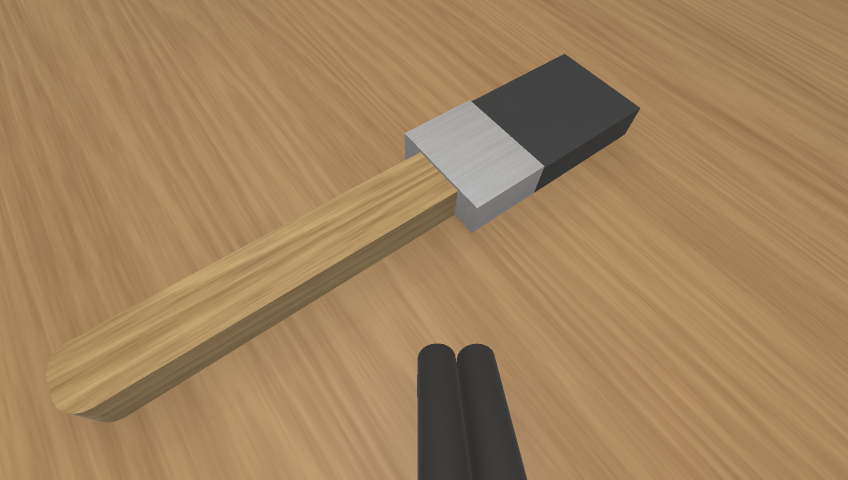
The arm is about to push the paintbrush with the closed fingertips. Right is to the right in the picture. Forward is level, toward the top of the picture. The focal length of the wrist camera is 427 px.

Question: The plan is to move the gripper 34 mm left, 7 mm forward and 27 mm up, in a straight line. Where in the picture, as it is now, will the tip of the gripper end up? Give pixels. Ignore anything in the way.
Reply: [282, 287]

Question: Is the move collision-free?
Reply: Yes

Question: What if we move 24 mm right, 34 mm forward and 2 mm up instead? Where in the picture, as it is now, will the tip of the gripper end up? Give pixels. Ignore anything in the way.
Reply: [540, 235]

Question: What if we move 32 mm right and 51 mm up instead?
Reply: [731, 262]
